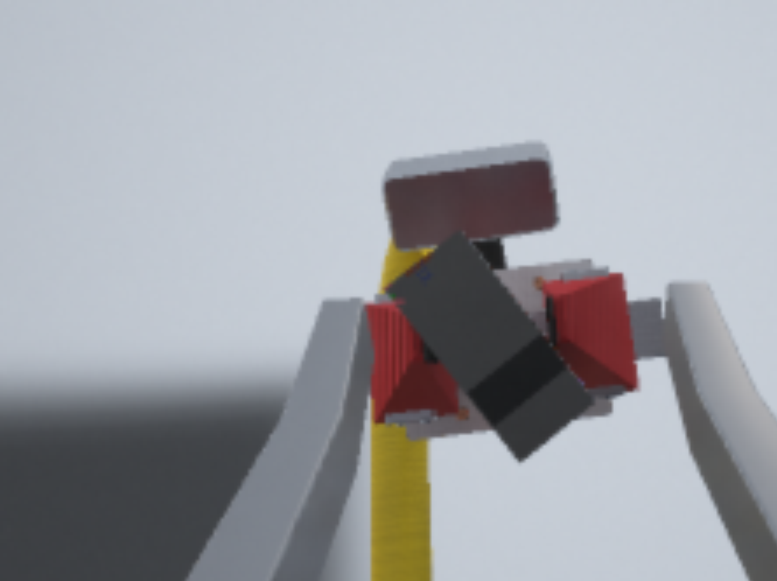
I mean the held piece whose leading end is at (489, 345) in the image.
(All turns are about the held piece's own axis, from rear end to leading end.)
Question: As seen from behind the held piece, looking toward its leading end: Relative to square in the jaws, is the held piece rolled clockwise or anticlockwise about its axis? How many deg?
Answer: 31° clockwise
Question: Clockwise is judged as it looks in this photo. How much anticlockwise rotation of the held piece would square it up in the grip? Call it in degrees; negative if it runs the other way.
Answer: -31
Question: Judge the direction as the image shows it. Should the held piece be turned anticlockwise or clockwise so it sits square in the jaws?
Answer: clockwise
